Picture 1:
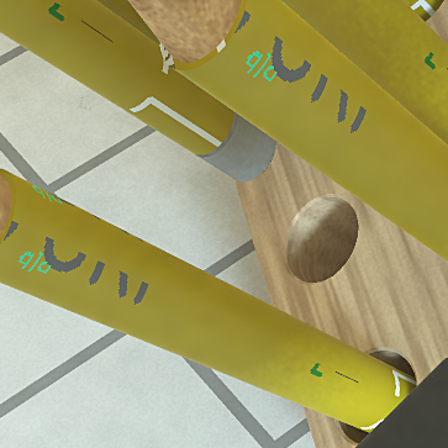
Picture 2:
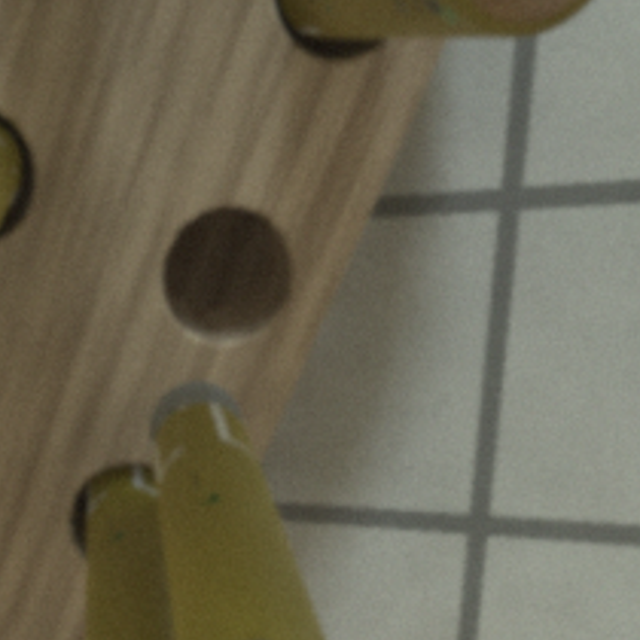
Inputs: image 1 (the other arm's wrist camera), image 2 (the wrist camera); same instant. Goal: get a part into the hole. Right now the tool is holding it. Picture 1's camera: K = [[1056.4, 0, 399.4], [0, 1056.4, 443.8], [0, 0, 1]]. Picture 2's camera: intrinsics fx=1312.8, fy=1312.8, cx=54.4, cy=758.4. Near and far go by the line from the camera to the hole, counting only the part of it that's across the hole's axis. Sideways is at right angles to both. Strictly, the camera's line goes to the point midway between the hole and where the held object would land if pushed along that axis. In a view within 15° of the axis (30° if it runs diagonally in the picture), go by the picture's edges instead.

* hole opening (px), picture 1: x=320, y=238
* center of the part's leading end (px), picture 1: x=254, y=153
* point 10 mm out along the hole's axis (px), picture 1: x=290, y=220
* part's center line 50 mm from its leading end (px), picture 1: x=65, y=26
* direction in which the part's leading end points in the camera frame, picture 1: [0.56, 0.23, 0.80]
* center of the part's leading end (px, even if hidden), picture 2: x=195, y=426
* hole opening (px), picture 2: x=226, y=276
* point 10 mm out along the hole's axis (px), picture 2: x=232, y=288
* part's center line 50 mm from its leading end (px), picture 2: x=222, y=537
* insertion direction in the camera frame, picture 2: [0.03, -0.48, 0.88]
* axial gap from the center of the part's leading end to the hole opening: 11.5 mm
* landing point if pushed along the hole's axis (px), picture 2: x=190, y=407
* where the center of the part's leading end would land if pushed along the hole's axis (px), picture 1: x=289, y=176

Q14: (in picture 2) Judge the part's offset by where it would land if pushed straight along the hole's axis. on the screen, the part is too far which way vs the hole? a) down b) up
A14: a

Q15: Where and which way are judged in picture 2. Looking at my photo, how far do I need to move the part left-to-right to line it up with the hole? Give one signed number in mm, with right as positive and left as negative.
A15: +4.5 mm
